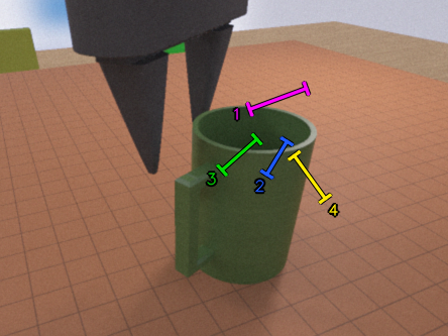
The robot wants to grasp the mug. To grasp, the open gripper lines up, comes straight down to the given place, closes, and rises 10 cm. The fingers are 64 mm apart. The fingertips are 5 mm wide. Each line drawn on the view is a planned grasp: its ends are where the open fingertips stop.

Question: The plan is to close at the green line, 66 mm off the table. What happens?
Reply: It's held firmly, and lifts cleanly.
